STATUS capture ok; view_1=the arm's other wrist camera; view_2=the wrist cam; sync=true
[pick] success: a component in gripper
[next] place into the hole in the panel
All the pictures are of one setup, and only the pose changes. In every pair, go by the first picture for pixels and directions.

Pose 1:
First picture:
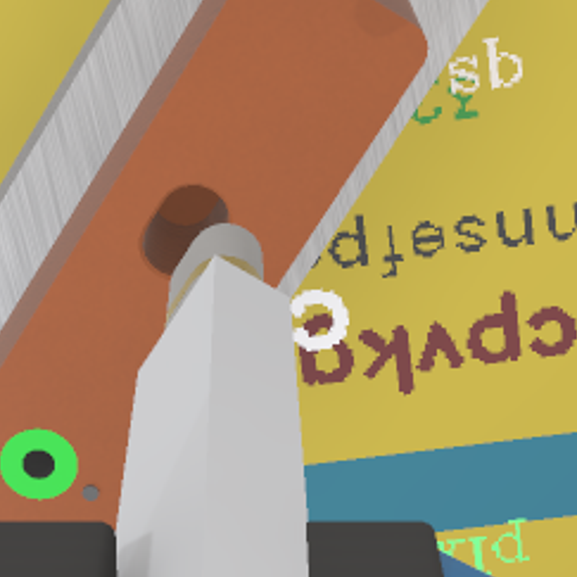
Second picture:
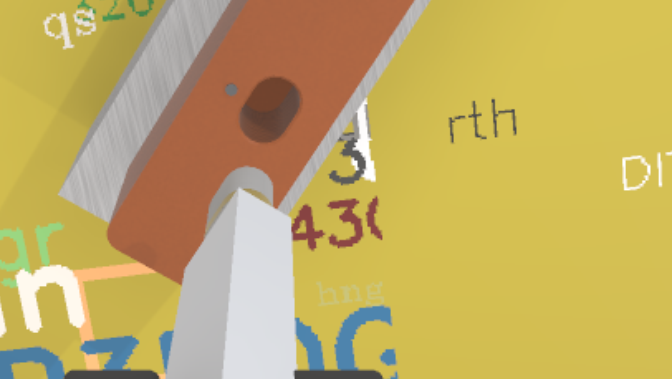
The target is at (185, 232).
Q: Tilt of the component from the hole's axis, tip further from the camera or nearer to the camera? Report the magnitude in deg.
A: 0°
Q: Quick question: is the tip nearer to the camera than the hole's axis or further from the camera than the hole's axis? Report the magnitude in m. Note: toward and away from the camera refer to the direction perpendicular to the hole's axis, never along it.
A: Nearer, 0.006 m
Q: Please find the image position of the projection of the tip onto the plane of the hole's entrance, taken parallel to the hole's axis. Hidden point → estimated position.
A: (221, 188)

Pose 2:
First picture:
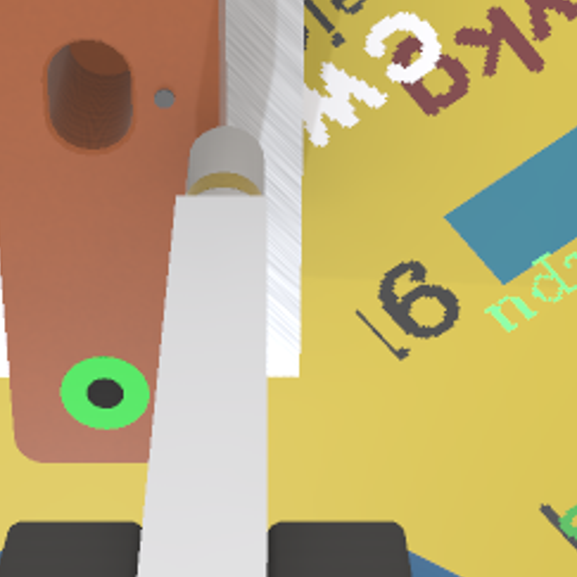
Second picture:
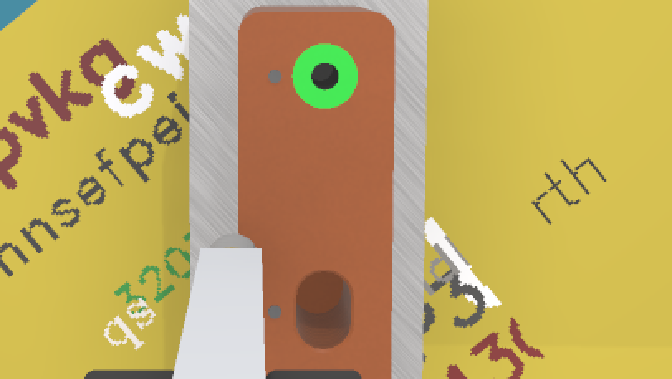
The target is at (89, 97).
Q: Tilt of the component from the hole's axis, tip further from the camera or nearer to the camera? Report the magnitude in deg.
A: Nearer, 1°
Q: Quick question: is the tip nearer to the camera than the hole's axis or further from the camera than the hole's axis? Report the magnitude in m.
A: Further, 0.005 m
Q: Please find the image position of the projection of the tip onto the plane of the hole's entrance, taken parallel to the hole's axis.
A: (227, 160)

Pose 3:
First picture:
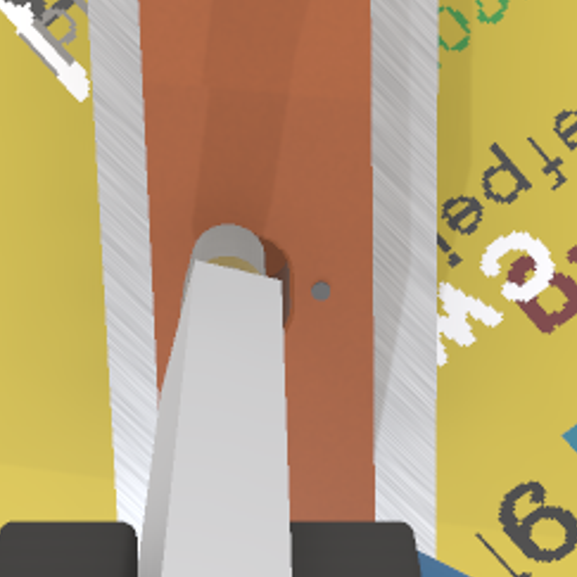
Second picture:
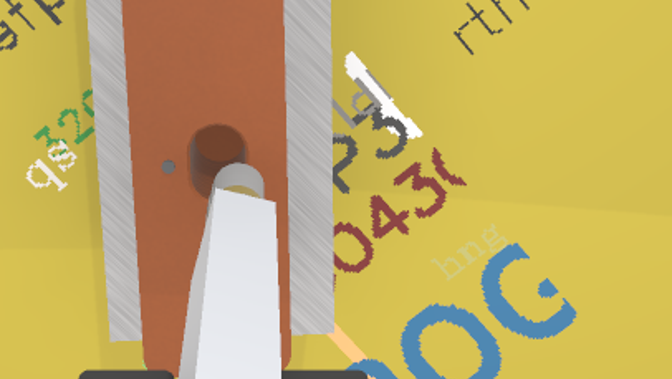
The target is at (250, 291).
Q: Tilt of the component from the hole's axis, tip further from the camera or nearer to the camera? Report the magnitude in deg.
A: 0°
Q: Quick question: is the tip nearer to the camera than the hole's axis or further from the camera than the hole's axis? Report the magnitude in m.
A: Nearer, 0.003 m
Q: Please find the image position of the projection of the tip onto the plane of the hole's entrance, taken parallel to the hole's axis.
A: (225, 259)

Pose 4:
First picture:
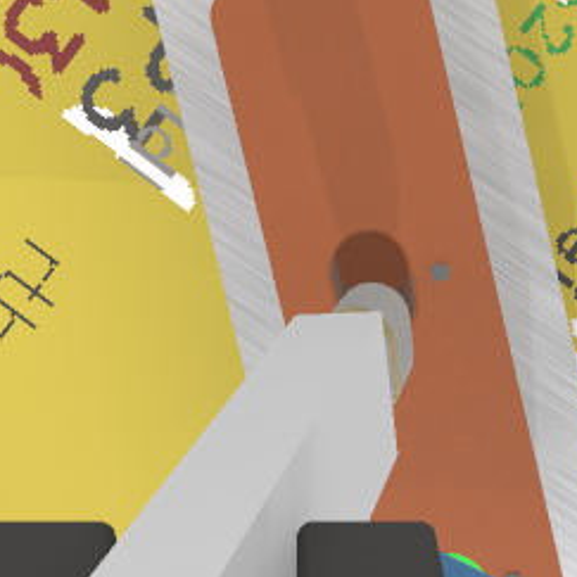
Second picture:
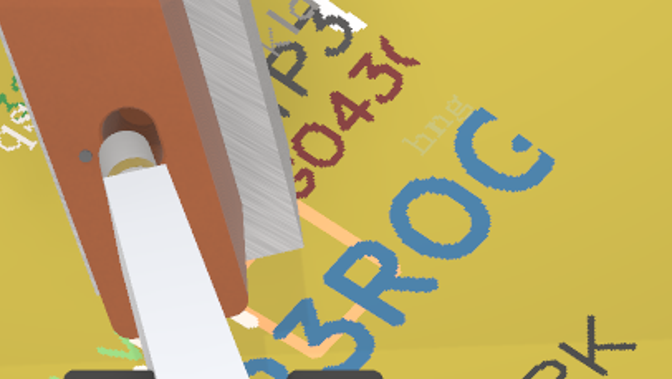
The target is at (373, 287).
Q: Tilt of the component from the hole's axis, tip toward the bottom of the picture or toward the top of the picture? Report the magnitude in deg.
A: Up, 2°
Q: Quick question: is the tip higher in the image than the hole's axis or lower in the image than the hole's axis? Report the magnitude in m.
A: Lower, 0.002 m
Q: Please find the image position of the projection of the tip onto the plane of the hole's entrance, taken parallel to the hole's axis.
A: (378, 307)

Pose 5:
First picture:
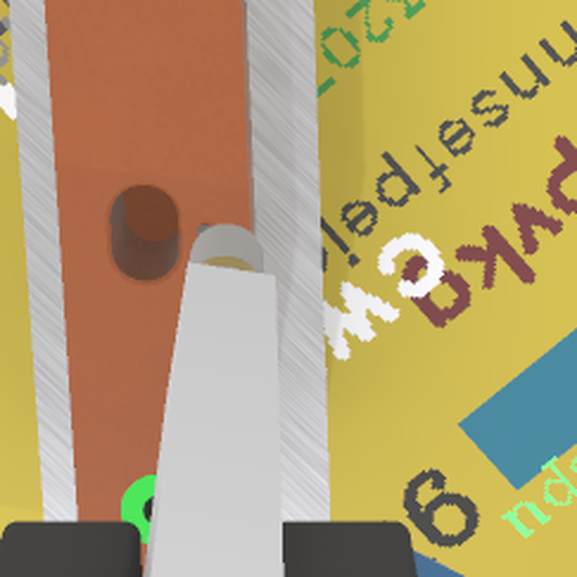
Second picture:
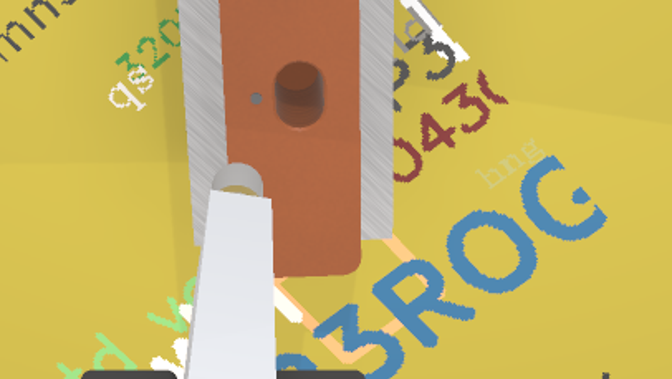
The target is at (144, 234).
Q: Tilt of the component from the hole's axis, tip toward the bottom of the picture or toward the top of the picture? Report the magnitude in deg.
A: Up, 5°
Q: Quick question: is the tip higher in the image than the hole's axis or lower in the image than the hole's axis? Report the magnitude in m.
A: Higher, 0.004 m
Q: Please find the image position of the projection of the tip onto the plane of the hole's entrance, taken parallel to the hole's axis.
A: (231, 200)
